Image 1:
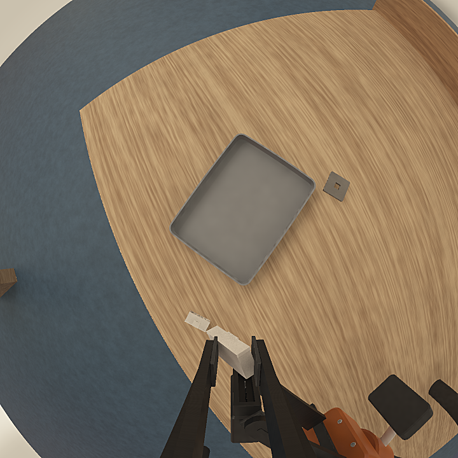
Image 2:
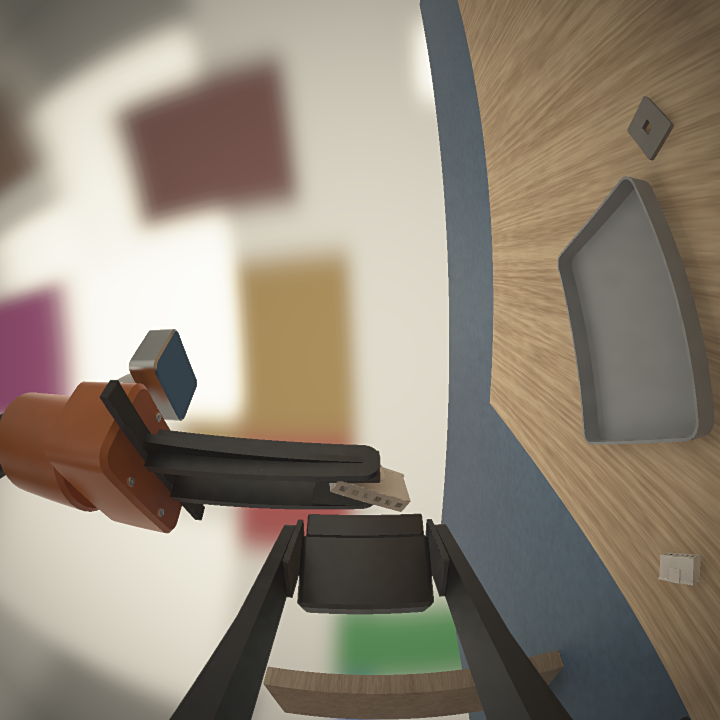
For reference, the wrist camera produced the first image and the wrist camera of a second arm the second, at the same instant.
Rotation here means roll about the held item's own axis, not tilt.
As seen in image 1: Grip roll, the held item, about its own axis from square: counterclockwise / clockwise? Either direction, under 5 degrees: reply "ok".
counterclockwise
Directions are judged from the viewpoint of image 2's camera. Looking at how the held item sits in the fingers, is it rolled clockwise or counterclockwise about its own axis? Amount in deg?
clockwise, 31 degrees
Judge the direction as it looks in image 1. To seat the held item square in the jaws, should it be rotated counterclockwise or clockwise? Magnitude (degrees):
clockwise, 31 degrees
